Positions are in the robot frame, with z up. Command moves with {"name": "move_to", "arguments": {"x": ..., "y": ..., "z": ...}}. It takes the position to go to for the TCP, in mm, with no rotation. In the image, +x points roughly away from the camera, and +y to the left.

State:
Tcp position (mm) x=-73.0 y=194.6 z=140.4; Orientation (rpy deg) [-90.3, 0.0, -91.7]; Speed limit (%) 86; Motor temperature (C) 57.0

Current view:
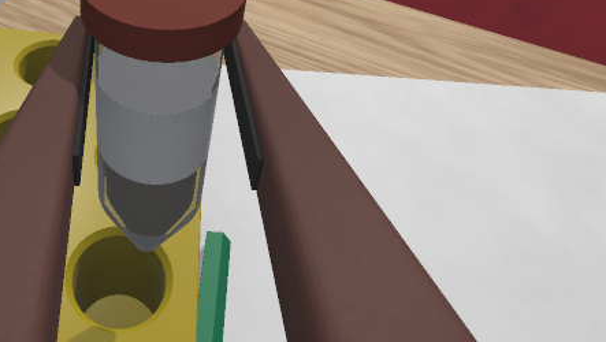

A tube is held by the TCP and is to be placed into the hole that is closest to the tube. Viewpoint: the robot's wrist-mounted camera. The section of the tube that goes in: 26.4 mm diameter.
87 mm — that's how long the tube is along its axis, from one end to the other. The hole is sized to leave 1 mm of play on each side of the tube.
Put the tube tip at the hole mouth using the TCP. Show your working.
Now at x=-73.0 y=194.6 z=140.4
Move by x=0.4 y=7.5 z=-18.6
x: -73.0 + 0.4 = -72.6
y: 194.6 + 7.5 = 202.1
z: 140.4 - 18.6 = 121.8
=> {"name": "move_to", "arguments": {"x": -72.6, "y": 202.1, "z": 121.8}}
